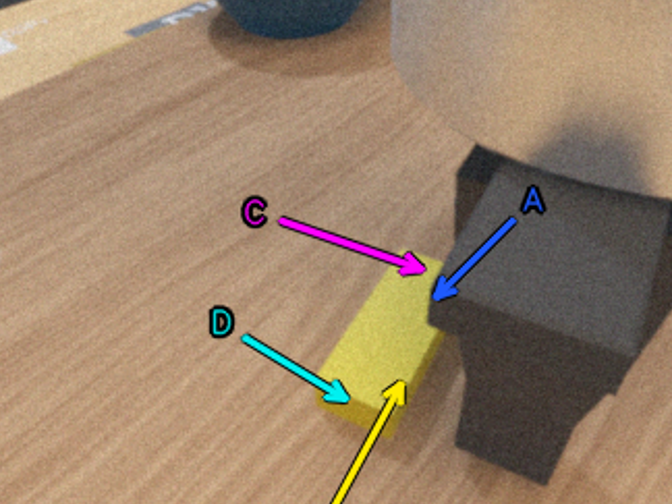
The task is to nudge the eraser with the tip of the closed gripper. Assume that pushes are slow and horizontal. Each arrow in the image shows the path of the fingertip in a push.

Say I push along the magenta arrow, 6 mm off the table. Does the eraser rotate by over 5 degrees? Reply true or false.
true
